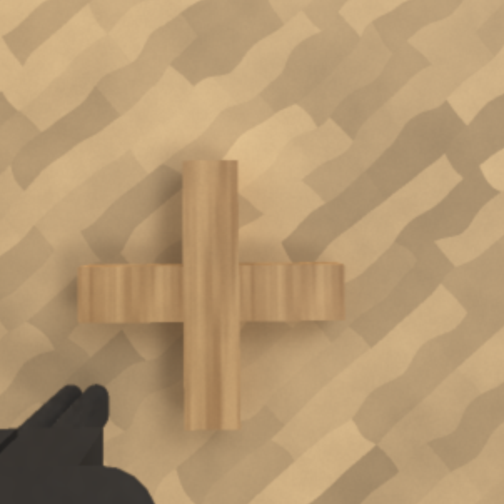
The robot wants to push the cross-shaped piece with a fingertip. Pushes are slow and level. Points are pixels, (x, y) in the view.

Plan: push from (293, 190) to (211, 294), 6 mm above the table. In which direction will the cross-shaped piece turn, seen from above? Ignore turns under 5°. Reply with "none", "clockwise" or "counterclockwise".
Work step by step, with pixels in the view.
In the view, it goes mostly down.
The center of mass is at (212, 291).
The push's line passes through the center of mass.
Pushing down, through the center of mass, slides it with almost no turn.
Answer: none
